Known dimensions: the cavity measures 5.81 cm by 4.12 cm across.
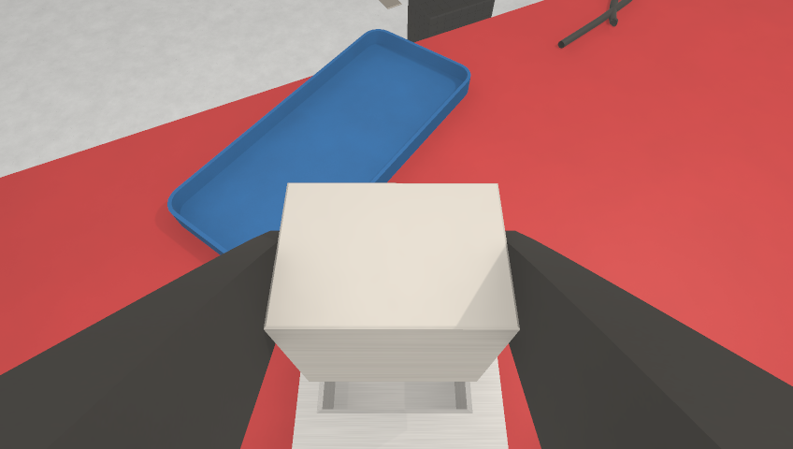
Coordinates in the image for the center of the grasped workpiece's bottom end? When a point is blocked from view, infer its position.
(393, 324)

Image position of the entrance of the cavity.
(394, 355)

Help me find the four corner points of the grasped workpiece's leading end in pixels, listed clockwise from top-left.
(321, 274), (465, 275), (474, 380), (311, 380)

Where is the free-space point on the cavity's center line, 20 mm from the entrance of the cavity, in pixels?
(394, 342)

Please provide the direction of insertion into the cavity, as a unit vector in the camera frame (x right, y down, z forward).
[0.00, 0.52, 0.86]

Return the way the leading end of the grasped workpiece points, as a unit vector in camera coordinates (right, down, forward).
[0.00, 0.51, 0.86]

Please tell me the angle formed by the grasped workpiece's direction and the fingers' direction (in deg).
52°

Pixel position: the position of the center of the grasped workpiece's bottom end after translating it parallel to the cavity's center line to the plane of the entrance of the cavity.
(393, 345)

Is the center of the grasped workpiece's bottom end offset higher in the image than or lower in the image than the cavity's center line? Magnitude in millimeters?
Higher, 4.2 mm

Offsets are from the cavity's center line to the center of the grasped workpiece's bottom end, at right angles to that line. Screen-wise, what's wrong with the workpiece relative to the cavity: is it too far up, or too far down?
It's too far up on the screen.

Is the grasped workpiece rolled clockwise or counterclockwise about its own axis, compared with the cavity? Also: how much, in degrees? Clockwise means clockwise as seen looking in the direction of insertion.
0°
